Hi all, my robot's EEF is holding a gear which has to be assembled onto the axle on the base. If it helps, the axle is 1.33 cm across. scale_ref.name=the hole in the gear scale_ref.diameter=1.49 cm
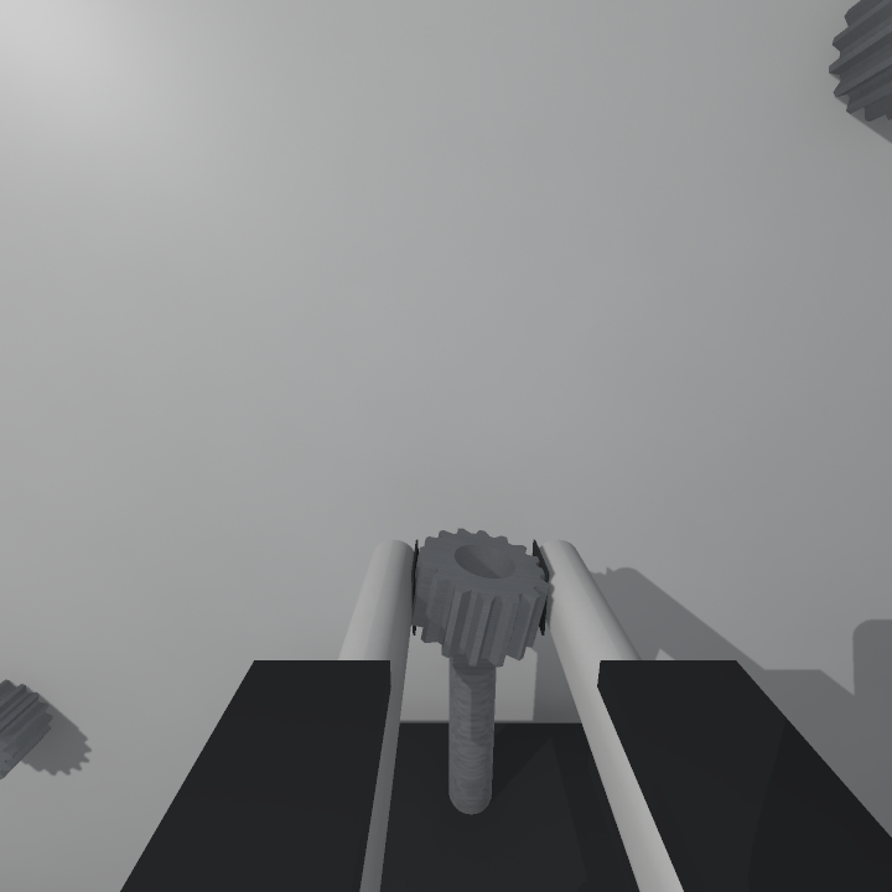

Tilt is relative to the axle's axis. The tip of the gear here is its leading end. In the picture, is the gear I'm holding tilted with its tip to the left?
Yes

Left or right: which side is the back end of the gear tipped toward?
Right

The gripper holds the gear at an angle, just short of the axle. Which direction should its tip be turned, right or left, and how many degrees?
Right, 10 degrees

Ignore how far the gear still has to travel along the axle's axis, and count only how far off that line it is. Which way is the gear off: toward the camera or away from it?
Toward the camera, 8.1 mm.

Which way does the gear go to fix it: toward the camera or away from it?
Away from the camera, 8.1 mm.

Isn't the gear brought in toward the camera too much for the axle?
Yes
